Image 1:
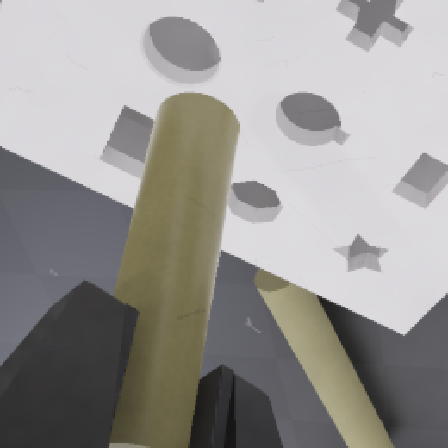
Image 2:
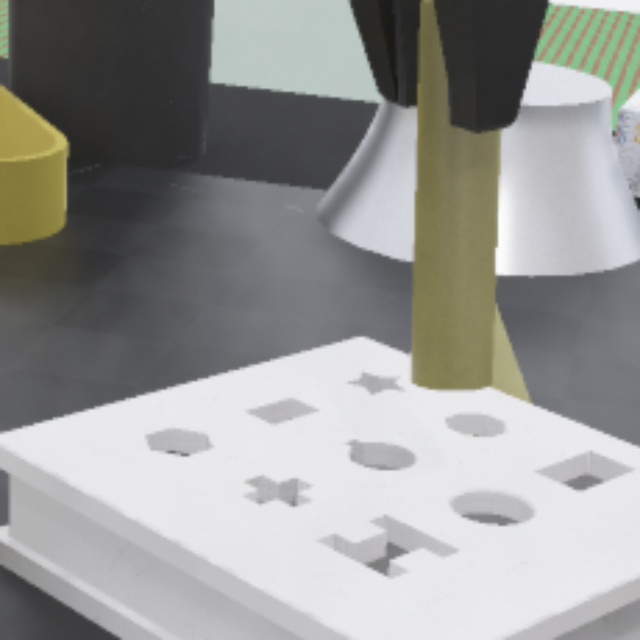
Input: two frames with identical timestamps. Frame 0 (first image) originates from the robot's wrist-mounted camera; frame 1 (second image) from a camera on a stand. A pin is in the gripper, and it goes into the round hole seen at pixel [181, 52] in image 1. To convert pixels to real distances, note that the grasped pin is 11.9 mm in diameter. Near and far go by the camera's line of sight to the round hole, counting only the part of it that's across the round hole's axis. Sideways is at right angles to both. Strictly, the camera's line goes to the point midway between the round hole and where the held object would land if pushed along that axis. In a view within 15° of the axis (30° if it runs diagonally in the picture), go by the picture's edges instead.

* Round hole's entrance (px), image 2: (492,506)
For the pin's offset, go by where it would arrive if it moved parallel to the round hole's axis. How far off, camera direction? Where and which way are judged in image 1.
5.1 mm too close to the camera.
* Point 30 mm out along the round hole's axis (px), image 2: (515,315)
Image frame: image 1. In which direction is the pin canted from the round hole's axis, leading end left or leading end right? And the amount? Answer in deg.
7 degrees left
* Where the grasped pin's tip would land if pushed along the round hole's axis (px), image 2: (438,501)
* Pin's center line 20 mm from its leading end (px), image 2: (455,244)
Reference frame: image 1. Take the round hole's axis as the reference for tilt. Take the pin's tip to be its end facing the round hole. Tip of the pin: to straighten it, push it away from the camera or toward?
Away
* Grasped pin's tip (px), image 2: (451,381)
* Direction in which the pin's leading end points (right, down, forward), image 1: [0.03, -0.83, 0.56]
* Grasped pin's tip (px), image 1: (198,124)
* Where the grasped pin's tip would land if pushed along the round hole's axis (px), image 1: (228,46)
